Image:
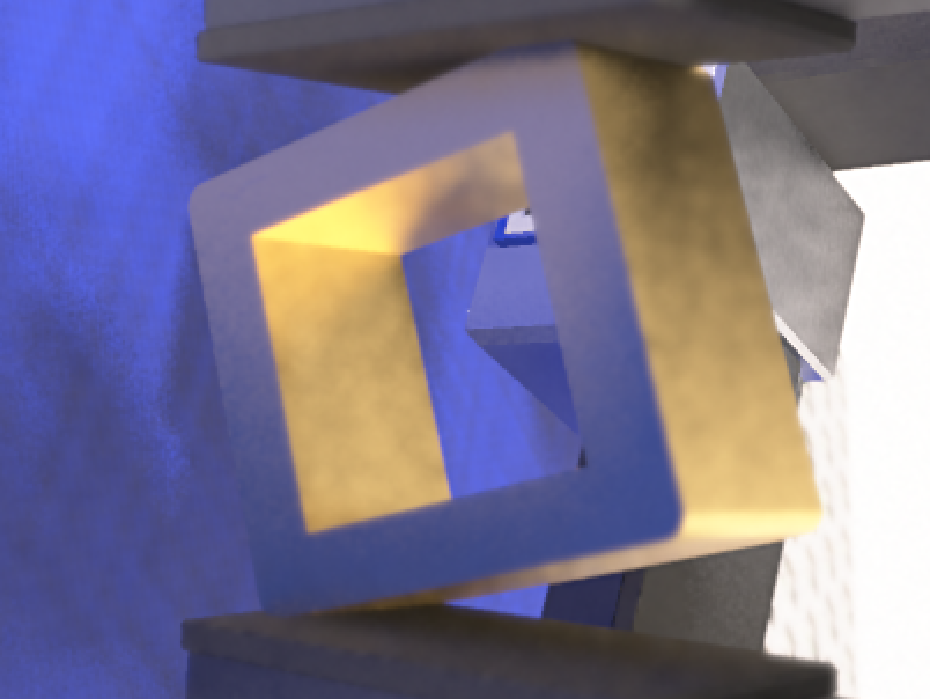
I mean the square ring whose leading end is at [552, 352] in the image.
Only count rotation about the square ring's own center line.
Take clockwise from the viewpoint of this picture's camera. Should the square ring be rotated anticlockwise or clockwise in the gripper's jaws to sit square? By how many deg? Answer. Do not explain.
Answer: clockwise, 16°
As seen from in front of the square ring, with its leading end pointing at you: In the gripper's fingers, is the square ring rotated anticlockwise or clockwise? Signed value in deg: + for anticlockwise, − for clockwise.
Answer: -16
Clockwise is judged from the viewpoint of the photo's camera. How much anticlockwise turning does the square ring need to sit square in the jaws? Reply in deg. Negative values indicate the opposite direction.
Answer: -16
